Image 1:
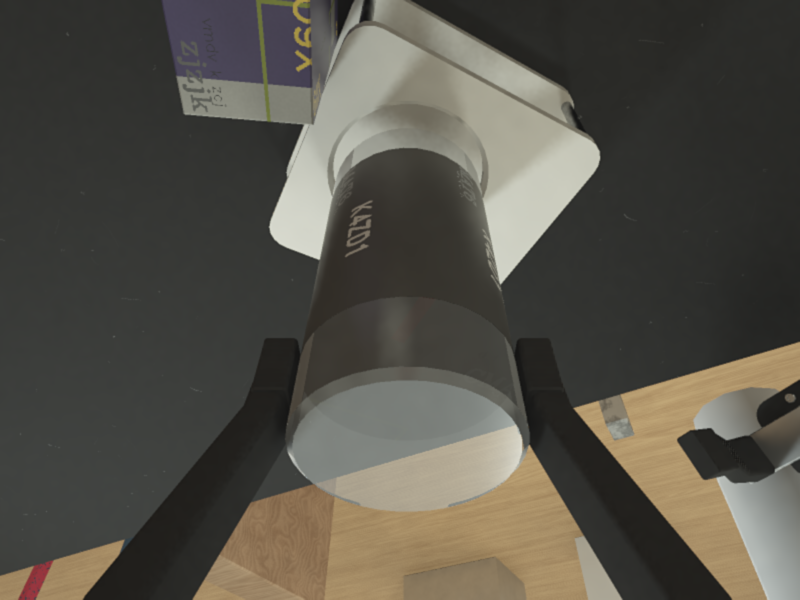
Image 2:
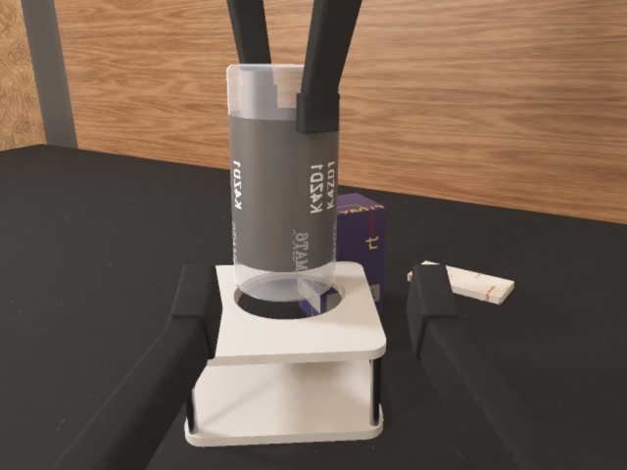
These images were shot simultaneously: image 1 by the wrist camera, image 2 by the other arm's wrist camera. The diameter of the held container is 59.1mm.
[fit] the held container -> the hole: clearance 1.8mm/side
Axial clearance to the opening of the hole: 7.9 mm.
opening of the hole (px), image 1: [408, 179]
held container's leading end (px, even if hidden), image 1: [407, 195]
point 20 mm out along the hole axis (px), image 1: [408, 206]
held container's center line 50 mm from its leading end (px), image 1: [407, 271]
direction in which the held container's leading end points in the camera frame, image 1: [0.00, -0.66, 0.75]
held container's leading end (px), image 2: [285, 281]
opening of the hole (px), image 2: [289, 292]
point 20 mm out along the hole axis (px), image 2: [288, 261]
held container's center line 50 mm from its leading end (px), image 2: [284, 199]
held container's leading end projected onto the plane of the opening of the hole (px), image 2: [285, 293]
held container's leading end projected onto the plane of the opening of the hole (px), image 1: [407, 185]
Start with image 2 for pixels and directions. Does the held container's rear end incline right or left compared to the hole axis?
right
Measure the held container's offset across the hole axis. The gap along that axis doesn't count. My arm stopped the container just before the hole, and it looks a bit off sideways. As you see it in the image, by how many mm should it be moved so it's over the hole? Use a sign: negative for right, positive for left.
-2.5 mm
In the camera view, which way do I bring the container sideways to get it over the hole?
To the right
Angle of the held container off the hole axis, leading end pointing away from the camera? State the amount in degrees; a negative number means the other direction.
-1
